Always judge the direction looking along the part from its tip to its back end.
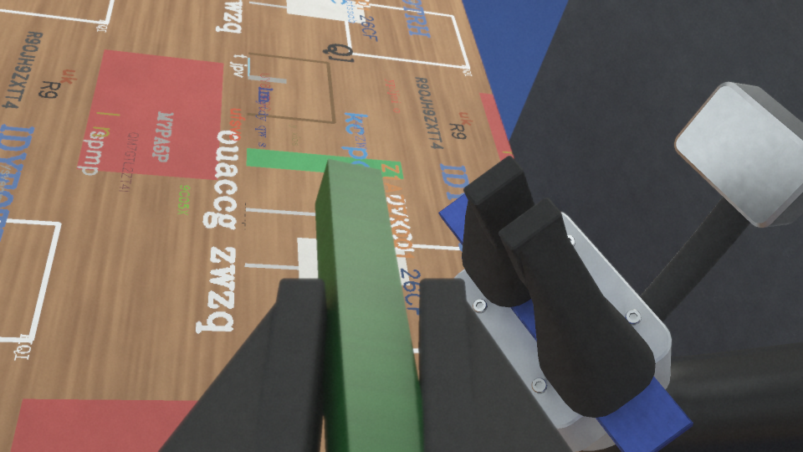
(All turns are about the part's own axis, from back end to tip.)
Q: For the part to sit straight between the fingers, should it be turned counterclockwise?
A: no
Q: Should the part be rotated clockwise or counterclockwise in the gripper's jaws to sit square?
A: clockwise
